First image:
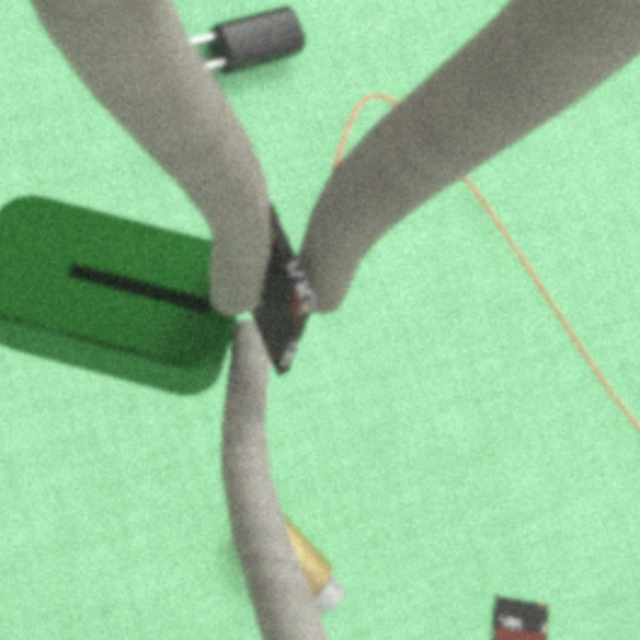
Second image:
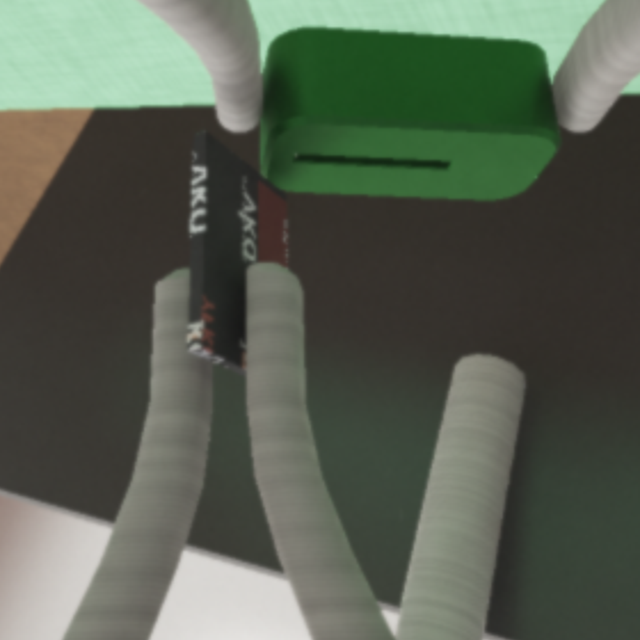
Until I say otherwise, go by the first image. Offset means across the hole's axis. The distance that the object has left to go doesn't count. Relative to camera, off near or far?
Near

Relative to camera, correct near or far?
Far

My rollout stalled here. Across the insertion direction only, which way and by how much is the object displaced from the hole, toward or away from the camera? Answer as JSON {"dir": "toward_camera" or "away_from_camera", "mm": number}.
{"dir": "toward_camera", "mm": 2.8}

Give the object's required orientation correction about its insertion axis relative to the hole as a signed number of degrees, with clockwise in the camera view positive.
-54°

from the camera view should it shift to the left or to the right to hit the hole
to the left

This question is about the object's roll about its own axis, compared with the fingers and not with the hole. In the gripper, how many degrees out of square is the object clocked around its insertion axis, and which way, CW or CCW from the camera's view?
20° CCW
